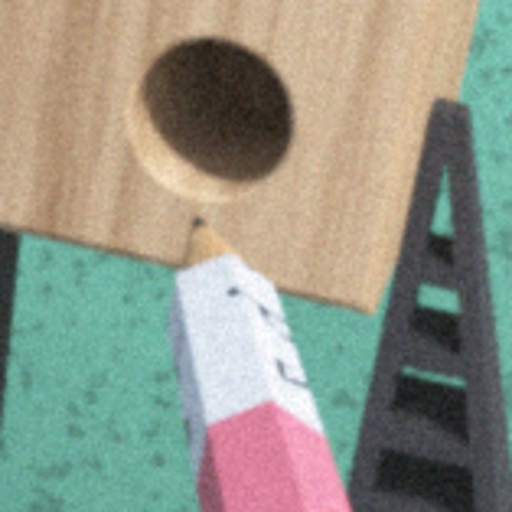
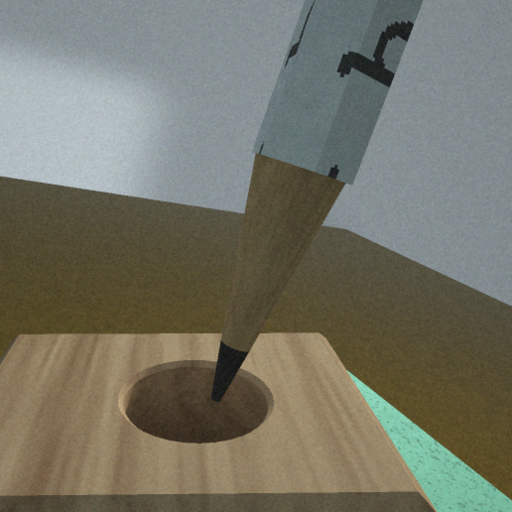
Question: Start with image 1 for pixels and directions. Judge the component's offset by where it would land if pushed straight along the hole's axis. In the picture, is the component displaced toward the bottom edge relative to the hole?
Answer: Yes
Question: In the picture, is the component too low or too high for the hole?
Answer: It's too low in the picture.
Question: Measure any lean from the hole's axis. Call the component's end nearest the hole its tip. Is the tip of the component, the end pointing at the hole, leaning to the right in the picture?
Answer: No
